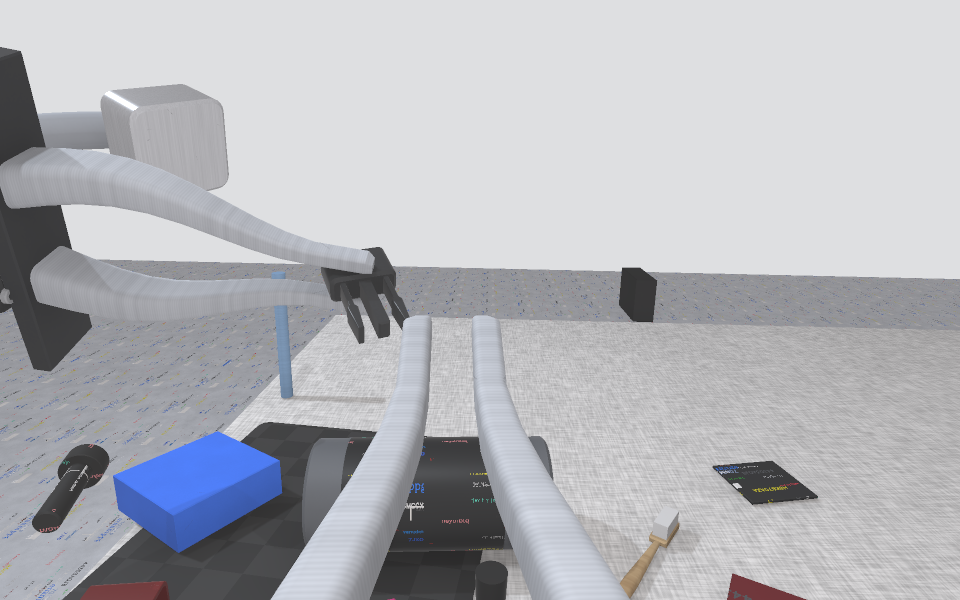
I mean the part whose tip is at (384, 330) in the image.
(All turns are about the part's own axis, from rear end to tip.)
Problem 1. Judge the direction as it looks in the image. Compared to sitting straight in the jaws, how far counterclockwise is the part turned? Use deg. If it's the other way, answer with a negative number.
5

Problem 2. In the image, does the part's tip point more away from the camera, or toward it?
Toward
